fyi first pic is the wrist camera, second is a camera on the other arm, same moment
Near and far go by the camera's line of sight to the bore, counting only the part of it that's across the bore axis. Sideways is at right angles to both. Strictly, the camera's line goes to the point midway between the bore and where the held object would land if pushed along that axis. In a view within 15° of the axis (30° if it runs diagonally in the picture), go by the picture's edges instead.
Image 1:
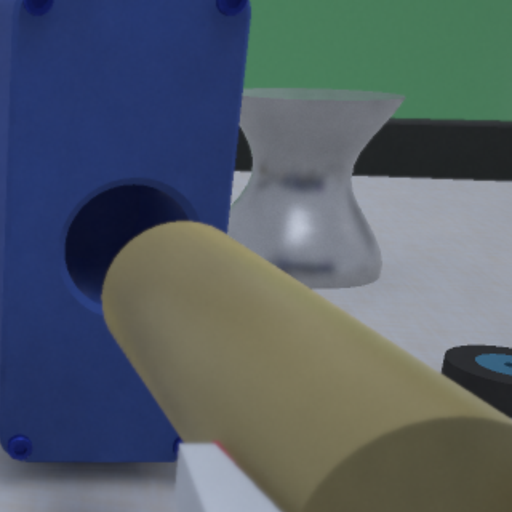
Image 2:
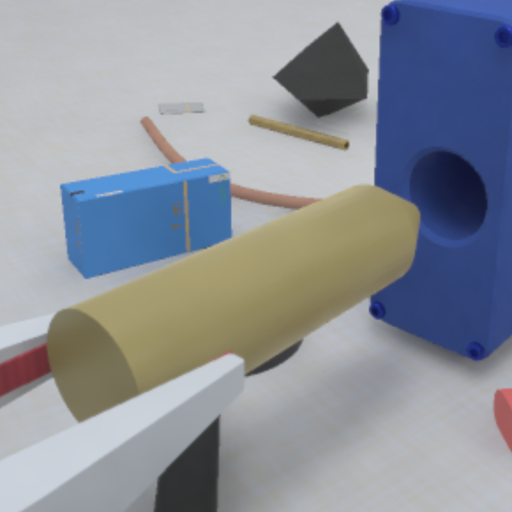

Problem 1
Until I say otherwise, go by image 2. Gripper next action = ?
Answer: It's lined up and straight, so guide it straight in.
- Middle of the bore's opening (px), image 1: (130, 250)
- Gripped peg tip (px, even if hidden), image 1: (152, 270)
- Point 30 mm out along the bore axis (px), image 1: (165, 285)
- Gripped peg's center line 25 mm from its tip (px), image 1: (187, 305)
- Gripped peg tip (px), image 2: (409, 214)
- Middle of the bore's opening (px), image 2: (443, 197)
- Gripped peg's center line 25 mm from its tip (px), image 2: (359, 241)
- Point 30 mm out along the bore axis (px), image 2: (389, 225)
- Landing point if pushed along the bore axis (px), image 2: (443, 197)
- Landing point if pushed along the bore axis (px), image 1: (130, 249)

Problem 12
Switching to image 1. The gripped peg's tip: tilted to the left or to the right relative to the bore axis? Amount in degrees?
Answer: 0°
